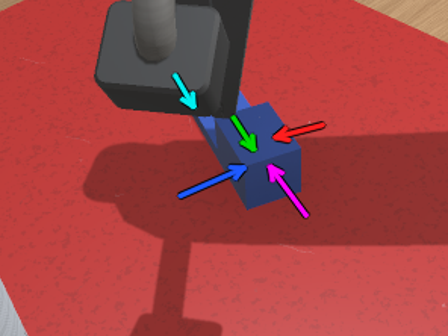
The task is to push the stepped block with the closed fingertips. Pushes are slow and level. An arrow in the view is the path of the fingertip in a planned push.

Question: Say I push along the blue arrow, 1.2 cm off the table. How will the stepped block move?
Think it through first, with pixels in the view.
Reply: The push goes from (180, 195) to (243, 168).
In the view, it goes mostly right.
The center of mass is at (248, 144).
The push's line passes below the center of mass.
Pushing right, below the center of mass, turns it counterclockwise.
Answer: It slides, and turns counterclockwise by about 15° (seen from above).
